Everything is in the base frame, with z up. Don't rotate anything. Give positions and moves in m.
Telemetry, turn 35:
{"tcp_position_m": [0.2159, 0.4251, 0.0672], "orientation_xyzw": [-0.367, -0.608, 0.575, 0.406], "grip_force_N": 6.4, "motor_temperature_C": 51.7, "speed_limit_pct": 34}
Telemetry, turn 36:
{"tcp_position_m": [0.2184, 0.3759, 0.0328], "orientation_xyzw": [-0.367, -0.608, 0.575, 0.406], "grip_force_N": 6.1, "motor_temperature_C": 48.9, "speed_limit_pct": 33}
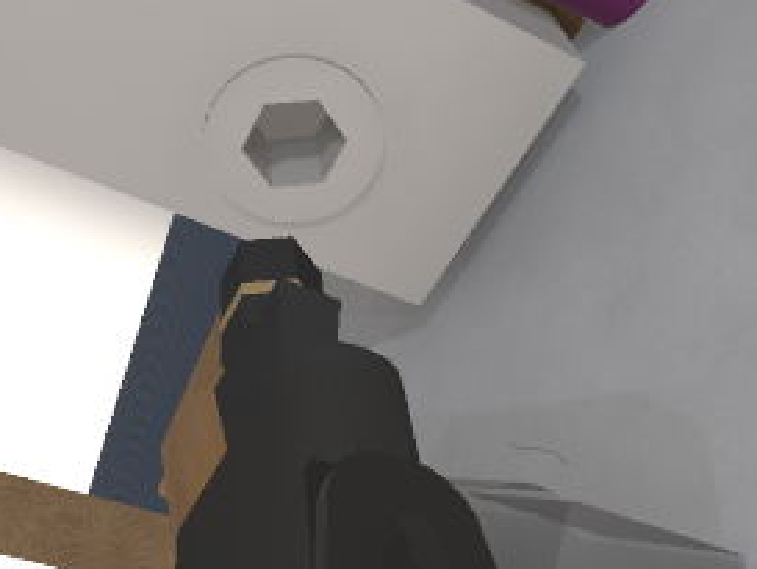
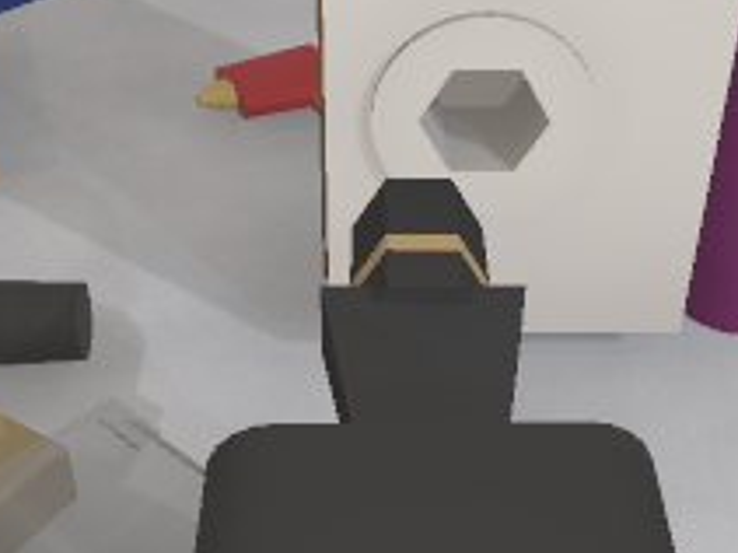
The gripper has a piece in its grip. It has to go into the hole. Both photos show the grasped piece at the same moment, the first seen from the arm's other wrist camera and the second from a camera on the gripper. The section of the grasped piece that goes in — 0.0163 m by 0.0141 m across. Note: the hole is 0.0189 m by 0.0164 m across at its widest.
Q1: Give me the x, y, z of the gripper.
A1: [0.2184, 0.3759, 0.0328]
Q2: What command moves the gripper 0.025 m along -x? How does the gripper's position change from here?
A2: [-0.0250, 0.0000, 0.0000]
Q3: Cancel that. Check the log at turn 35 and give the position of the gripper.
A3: [0.2159, 0.4251, 0.0672]
